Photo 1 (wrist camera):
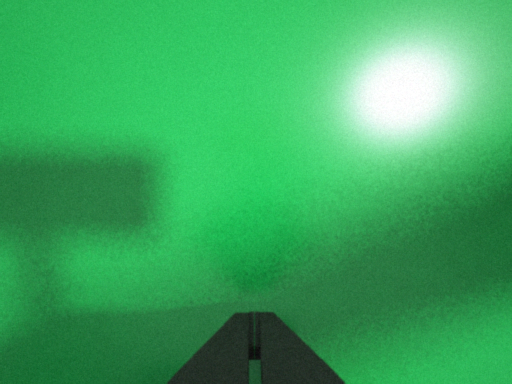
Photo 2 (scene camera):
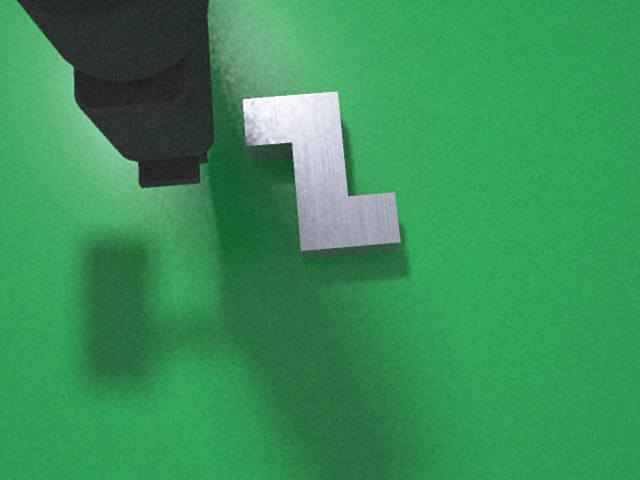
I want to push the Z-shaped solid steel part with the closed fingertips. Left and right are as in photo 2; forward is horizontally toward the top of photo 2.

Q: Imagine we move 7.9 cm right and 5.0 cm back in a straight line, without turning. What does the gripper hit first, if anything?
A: The Z-shaped solid steel part
